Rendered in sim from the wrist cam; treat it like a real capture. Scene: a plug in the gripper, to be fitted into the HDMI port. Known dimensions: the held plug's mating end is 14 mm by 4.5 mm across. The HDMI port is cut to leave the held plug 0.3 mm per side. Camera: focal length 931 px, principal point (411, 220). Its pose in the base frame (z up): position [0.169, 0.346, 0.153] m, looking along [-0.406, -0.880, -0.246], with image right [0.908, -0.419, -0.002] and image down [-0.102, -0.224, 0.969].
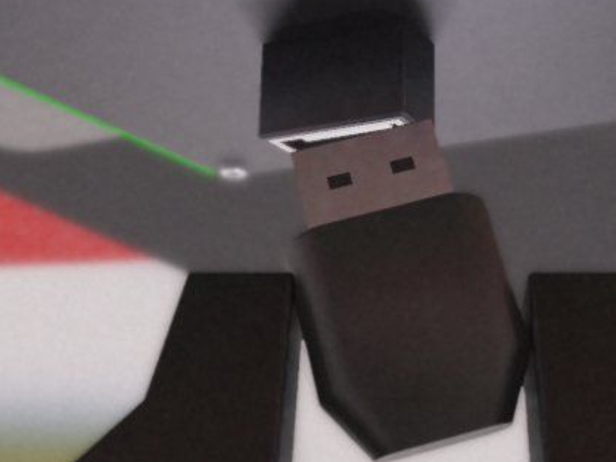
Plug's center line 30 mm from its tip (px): (443, 442)

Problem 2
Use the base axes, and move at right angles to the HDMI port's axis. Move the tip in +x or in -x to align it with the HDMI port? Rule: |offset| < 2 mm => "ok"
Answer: -x
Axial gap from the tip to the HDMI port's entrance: 0.0047 m

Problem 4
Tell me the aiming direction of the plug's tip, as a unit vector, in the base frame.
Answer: [-0.28, 0.01, -0.96]

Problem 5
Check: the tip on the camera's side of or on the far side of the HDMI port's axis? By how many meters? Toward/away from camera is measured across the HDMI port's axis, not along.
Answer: Camera's side, 0.0123 m
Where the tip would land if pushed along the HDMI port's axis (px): (362, 99)
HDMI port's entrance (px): (346, 139)

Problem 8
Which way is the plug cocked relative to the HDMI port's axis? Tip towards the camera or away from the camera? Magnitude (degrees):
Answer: Away, 7.6°

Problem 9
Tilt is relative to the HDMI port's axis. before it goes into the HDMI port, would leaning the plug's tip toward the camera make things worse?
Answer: no
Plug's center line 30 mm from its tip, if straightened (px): (357, 457)

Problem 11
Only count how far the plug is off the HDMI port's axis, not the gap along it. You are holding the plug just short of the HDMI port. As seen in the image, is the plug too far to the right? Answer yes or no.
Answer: Yes

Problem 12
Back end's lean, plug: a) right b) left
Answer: a

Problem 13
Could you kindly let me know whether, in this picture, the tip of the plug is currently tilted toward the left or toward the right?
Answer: The tip is tilted toward the left.

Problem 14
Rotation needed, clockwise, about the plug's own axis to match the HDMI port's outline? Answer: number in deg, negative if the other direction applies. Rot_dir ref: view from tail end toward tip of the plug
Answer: -24.8

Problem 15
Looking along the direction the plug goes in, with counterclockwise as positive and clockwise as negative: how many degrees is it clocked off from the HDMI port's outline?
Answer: -24.8°
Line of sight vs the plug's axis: 64.5°

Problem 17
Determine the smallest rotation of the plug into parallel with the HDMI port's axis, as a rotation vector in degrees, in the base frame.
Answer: [0, -16, 0]
